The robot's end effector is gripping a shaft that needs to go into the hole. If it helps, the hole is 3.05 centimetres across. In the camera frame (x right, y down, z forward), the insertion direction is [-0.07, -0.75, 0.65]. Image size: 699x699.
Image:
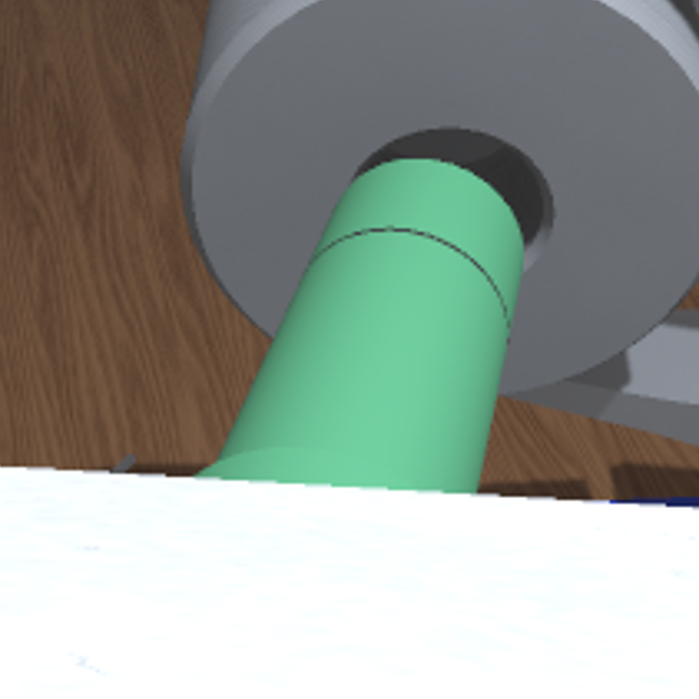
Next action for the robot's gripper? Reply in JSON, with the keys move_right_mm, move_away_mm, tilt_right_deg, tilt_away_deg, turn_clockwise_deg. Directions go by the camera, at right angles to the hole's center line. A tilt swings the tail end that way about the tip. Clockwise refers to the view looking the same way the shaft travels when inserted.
{"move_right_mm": 3.7, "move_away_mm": 2.9, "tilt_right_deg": 9, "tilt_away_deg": 11, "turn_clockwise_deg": 0}
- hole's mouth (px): [449, 217]
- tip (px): [426, 250]
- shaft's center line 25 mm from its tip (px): [397, 338]
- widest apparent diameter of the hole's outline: 190 px
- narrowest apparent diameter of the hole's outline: 151 px
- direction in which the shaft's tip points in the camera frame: [0.09, -0.61, 0.78]
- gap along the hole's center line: 11.7 mm
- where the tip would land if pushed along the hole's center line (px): [425, 203]
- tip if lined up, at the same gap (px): [450, 265]
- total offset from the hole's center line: 4.7 mm
